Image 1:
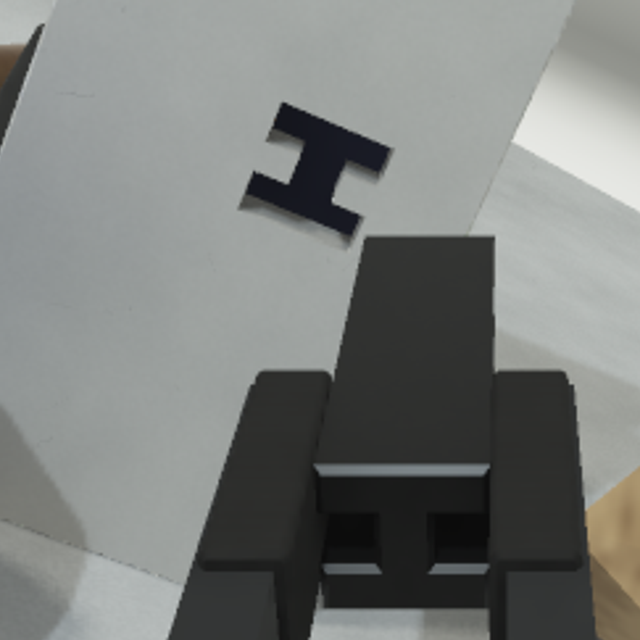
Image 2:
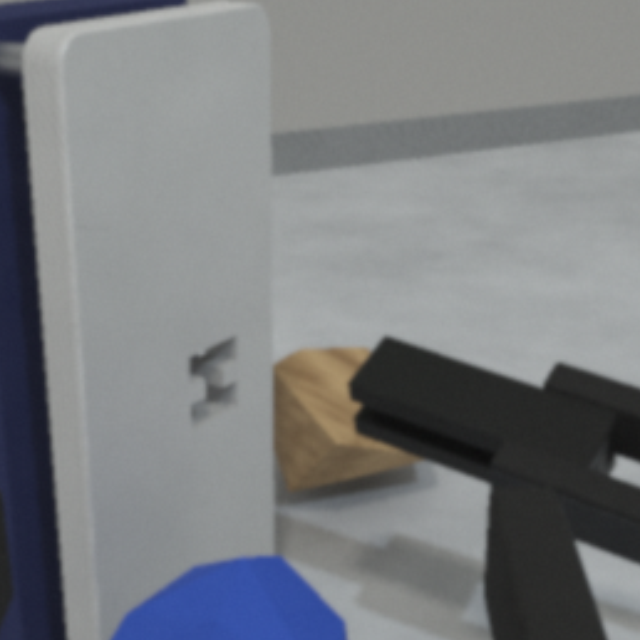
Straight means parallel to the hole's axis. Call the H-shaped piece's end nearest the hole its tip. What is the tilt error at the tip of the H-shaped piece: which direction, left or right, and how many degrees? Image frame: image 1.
Right, 2°

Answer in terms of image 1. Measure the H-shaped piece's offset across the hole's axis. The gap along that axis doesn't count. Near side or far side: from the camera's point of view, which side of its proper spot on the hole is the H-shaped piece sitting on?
Far side

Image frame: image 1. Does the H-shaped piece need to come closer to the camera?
Yes.

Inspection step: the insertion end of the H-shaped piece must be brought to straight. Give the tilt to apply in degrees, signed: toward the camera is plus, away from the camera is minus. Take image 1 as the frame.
-6°

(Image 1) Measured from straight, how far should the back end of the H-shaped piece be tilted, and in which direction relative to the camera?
6°, toward the camera

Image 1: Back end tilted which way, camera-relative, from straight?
Away from the camera.

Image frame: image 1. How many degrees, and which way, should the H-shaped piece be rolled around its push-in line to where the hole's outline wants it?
25° clockwise.

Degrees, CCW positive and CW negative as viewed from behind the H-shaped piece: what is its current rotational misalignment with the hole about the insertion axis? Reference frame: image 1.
25°

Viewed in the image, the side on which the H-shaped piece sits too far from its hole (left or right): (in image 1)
Right

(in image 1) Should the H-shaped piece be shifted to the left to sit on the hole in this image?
Yes

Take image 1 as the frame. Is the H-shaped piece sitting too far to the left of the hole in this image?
No
